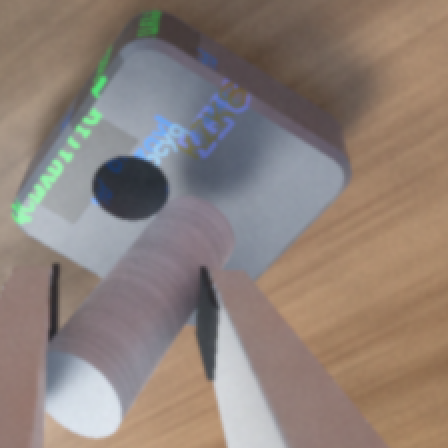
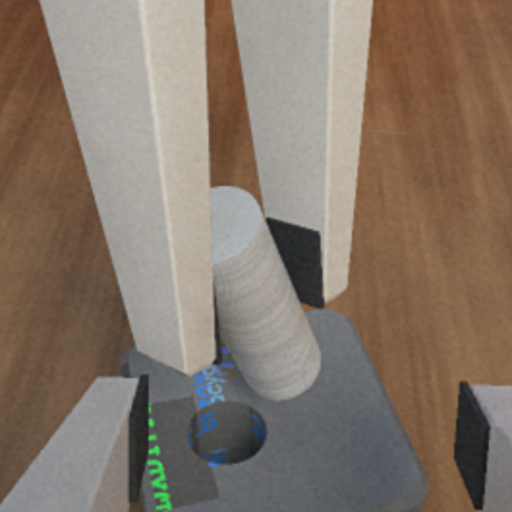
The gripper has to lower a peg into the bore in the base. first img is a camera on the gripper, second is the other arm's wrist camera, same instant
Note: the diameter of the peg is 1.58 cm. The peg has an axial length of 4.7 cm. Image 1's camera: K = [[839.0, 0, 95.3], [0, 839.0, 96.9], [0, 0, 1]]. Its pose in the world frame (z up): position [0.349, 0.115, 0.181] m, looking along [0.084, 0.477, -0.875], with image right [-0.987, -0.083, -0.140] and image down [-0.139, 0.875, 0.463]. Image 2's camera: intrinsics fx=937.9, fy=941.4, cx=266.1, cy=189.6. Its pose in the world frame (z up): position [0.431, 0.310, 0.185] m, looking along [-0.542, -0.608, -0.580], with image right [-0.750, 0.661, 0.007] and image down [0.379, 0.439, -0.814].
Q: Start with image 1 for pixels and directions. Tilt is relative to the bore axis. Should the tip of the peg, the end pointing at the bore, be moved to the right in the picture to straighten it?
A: No
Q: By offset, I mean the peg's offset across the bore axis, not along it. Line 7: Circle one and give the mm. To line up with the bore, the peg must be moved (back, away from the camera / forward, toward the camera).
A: Forward, toward the camera, 1.1 mm
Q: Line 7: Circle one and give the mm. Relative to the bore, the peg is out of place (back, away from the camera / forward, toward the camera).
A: Back, away from the camera, 1.1 mm
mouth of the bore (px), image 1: (130, 188)
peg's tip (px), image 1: (196, 231)
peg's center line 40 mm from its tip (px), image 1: (96, 365)
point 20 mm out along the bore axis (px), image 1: (119, 249)
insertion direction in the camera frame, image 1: [0.14, -0.46, 0.88]
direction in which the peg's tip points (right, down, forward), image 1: [0.48, -0.40, 0.78]
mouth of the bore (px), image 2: (226, 431)
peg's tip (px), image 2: (282, 363)
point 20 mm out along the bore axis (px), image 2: (225, 359)
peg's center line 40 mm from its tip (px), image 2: (226, 248)
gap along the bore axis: 10.1 mm
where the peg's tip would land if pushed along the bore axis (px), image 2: (281, 398)
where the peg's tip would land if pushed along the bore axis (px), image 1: (197, 202)
